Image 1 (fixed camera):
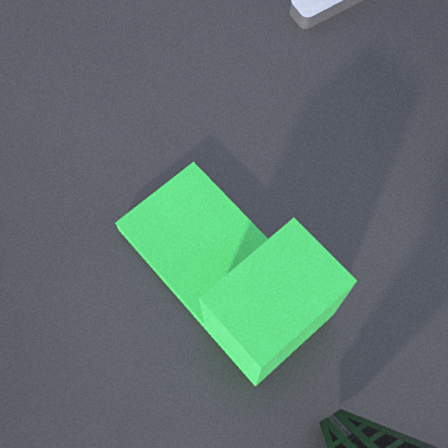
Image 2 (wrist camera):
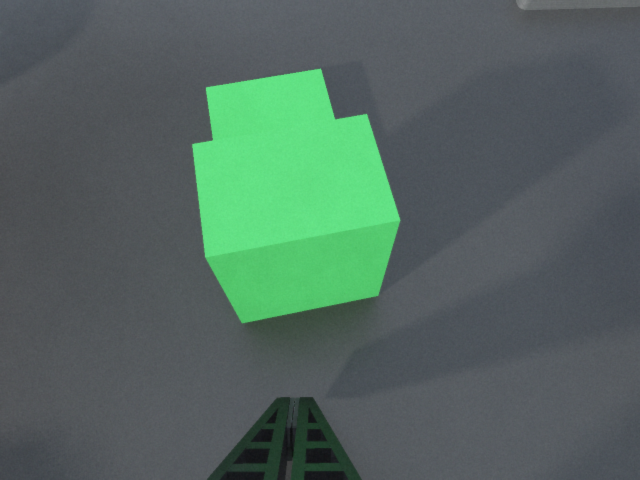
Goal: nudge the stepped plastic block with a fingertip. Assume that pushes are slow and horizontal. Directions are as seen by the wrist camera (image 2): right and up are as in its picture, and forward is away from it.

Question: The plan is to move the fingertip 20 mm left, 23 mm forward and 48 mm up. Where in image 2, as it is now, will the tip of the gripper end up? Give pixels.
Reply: [246, 264]

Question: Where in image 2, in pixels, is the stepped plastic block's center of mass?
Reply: [291, 205]

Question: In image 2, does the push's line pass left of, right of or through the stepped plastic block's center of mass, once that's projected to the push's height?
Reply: Left of it

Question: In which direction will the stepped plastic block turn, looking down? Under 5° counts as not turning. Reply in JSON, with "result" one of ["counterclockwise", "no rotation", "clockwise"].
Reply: {"result": "clockwise"}

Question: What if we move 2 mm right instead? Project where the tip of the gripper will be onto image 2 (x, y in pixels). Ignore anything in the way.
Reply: [300, 412]

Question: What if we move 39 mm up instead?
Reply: [295, 295]
